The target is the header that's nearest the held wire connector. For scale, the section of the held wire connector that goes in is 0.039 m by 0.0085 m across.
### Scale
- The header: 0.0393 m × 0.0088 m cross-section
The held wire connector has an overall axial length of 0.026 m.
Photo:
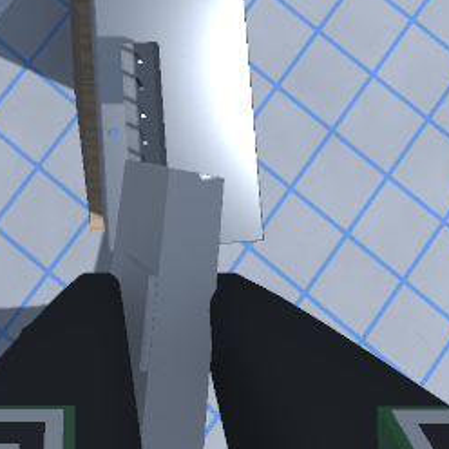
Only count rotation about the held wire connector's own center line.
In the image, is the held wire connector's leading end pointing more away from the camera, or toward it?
away
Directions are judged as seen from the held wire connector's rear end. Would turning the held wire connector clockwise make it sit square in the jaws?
no
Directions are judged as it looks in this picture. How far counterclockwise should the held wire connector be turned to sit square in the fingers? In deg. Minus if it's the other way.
10
